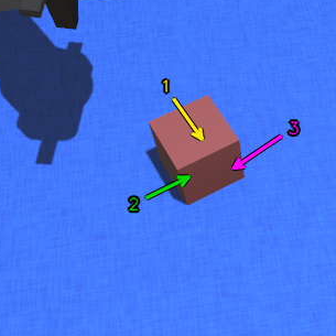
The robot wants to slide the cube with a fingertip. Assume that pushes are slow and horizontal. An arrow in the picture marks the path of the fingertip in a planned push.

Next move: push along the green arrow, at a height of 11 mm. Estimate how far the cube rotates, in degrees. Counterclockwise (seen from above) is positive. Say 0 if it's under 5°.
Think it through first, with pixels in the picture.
The push goes from (147, 197) to (188, 177).
In the picture, it goes mostly right.
The center of mass is at (197, 150). Projected to the push's height, it's at (200, 160).
The push's line passes below the center of mass.
Pushing right, below the center of mass, turns it counterclockwise.
Answer: 11
